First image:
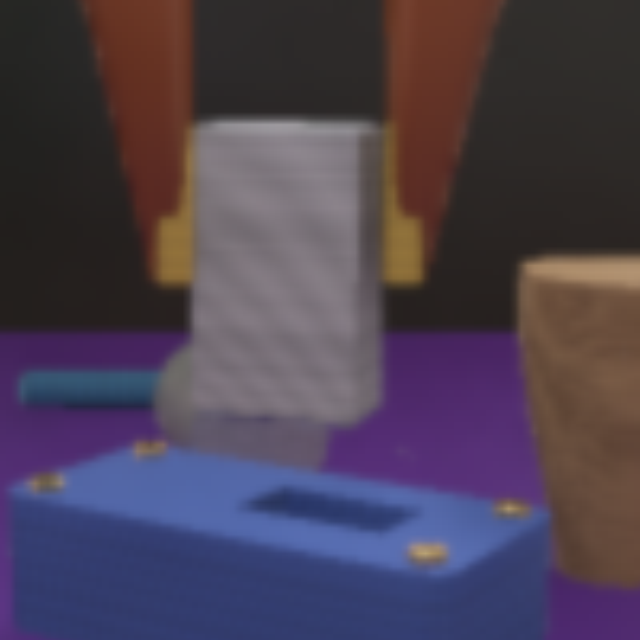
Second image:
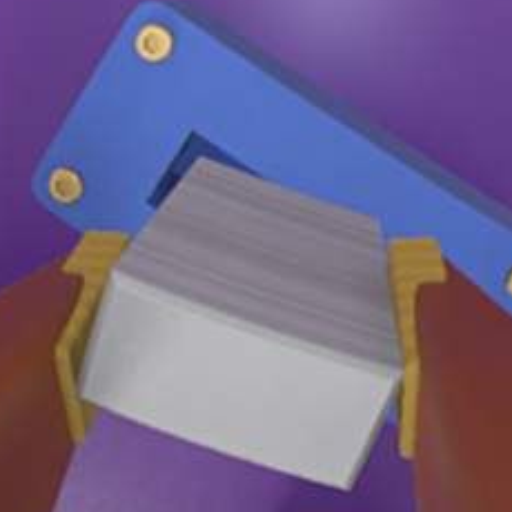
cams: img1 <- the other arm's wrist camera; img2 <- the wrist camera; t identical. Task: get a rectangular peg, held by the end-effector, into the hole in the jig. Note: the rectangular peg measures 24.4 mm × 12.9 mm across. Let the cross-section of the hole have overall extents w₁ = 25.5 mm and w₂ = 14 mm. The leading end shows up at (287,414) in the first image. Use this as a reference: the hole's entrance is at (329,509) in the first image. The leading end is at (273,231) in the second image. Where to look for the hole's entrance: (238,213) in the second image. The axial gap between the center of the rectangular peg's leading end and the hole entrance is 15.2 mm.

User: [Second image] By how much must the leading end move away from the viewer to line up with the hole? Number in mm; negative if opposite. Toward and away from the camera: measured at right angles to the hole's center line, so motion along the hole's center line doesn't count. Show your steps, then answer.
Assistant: The second image: leading end at (273,231), hole at (238,213)
The first image: leading end at (287,414), hole at (329,509)
Let g be the gap along the axis, d the offset away from the second image's camera, and s the offset to the right in the second image
s ≈ 5.5 mm
In the second image it looks 0.4 mm out along the axis: 0.32 g + 0.95 d - 0.07 s = 0.4
In the first image it looks 13.9 mm out along the axis: 0.96 g + 0.26 d + 0.07 s = 13.9
Solving: g = 15.2 mm, d = -4.3 mm
Answer: 4.3

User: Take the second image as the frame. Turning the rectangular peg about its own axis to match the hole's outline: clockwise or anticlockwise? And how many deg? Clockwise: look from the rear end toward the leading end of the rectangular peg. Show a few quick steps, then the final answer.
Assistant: Across its leading end, its midline runs from (192,200) to (355,259)
Matched to the hole, that would run from (200,183) to (345,276)
So it's rolled about 14° anticlockwise
Answer: clockwise, 14°

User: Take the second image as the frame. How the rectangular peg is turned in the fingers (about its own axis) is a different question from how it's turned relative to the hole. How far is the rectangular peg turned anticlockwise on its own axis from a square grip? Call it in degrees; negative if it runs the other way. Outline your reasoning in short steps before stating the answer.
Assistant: Across its leading end, its midline runs from (192,200) to (355,259)
Square in the fingers, that would run from (188,228) to (360,231)
So it's rolled about 20° clockwise
Answer: -20

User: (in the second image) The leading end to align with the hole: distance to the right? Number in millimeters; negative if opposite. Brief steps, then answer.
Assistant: Leading end at (273,231), hole at (238,213)
Gap along the axis ≈ 15.2 mm
Pushed straight in, it lands at (281,199)
Its miss has a component of 36.4 px to the right
Scale that way ≈ 6.64 px/mm
Offset = 36.4 / 6.64 = 5.5 mm
Answer: -5.5
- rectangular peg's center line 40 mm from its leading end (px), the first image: (289,140)
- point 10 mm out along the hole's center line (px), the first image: (330,444)
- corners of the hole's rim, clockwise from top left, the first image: (233,506), (283,486), (426,511), (381,533)
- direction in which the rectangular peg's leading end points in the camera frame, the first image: [-0.02, 0.98, 0.20]
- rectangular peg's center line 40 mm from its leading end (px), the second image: (236,381)
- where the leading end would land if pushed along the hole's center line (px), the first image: (286,513)
